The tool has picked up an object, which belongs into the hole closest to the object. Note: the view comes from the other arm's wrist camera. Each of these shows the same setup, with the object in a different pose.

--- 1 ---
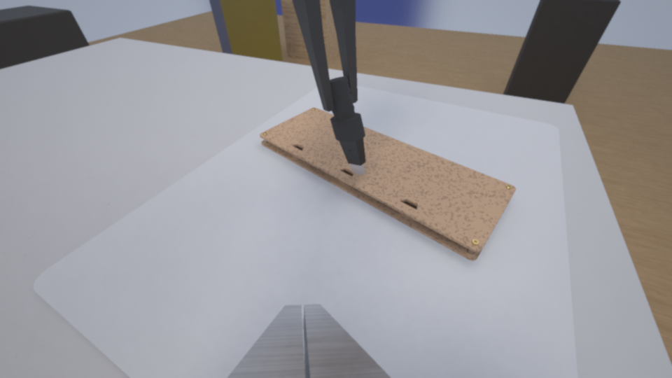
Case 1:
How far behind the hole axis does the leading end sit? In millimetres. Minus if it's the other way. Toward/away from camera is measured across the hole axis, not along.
-7
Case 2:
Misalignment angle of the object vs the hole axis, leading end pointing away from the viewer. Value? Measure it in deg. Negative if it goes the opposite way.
-11
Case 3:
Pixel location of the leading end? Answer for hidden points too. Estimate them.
(359, 172)
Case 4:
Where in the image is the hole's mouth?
(347, 171)

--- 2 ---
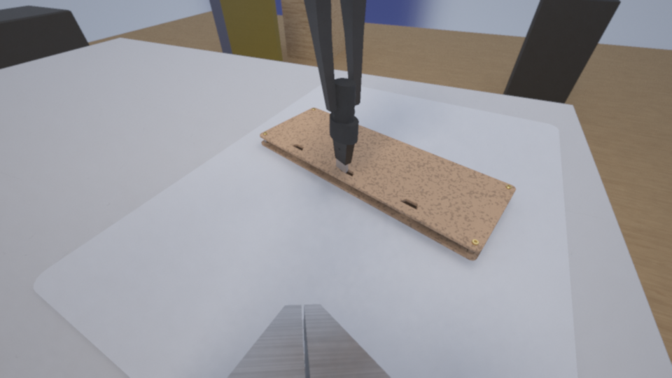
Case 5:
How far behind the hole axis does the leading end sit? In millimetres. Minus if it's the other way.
3
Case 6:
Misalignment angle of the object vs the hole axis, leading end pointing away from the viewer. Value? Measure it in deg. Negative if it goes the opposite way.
0
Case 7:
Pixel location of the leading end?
(342, 169)
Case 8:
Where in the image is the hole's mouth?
(347, 171)

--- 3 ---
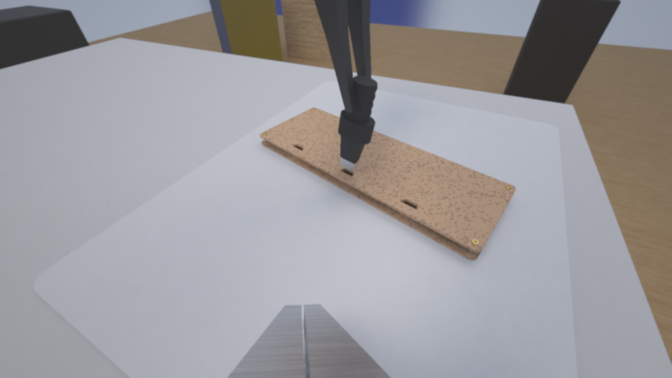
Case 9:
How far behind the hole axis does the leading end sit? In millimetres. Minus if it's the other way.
0
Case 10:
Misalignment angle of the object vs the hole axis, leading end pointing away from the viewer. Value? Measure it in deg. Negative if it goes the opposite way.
2
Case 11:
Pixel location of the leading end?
(347, 167)
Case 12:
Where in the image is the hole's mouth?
(347, 171)

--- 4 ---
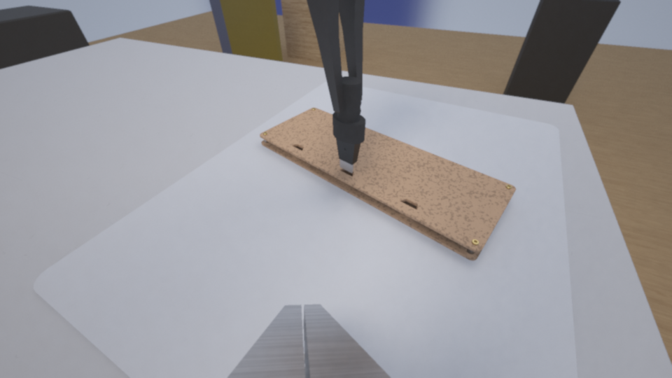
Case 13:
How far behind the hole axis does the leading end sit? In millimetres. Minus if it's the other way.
0
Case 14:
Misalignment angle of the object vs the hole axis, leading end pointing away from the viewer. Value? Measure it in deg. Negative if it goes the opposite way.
0
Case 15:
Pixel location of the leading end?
(347, 169)
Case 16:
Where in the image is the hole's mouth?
(347, 171)

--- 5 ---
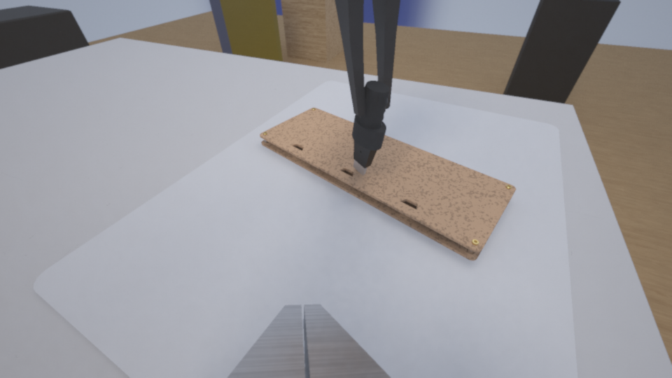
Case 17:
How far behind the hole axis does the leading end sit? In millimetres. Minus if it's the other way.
-1
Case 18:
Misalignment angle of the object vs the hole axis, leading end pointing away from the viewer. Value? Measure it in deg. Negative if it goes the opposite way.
5
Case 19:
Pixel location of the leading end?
(360, 170)
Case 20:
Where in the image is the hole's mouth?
(347, 171)
